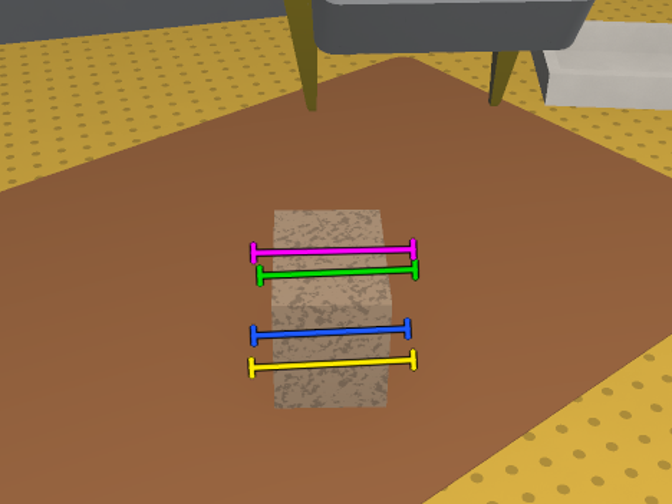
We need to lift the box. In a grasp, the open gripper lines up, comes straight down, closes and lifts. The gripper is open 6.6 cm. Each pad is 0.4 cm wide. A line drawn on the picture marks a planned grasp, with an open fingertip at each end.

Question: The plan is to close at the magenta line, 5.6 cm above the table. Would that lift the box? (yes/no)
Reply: no
